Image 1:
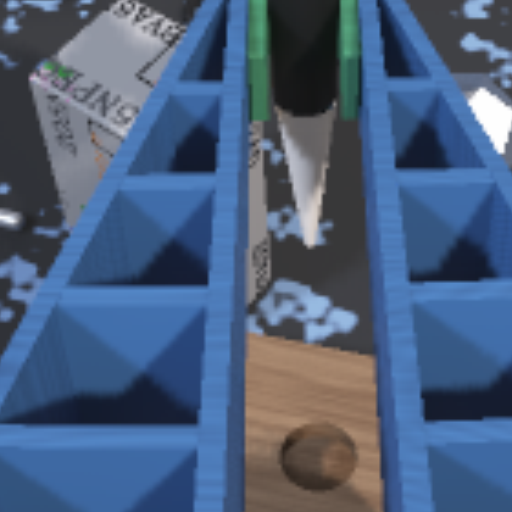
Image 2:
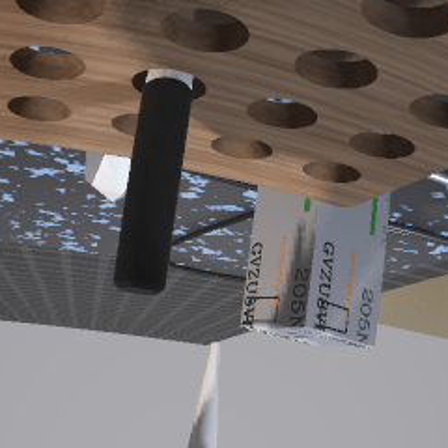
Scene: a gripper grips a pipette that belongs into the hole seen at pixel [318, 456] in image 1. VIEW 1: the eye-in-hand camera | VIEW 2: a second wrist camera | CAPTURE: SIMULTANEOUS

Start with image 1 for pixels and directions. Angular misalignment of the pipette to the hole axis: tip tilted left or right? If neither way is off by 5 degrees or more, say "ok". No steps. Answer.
ok
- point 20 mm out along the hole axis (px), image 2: (231, 230)
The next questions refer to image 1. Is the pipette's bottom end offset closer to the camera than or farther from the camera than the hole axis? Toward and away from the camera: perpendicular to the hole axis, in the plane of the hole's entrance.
farther
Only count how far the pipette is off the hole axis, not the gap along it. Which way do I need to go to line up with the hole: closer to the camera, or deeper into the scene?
Closer to the camera.
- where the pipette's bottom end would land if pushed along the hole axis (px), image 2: (237, 172)
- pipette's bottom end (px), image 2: (215, 342)
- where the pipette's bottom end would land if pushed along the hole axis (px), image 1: (313, 374)
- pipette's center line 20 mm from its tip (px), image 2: (205, 424)
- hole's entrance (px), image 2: (241, 148)
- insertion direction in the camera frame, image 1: [0.00, 0.68, 0.73]
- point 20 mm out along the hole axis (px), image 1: (317, 405)
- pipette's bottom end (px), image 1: (309, 242)
